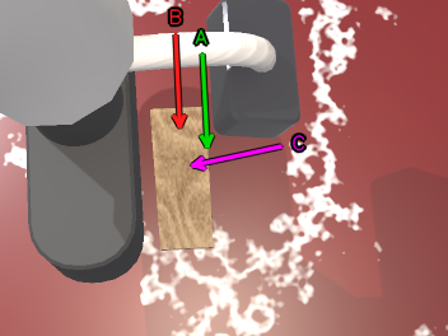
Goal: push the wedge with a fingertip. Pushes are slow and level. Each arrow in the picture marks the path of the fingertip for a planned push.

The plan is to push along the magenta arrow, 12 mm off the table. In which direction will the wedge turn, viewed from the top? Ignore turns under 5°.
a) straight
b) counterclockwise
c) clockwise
a
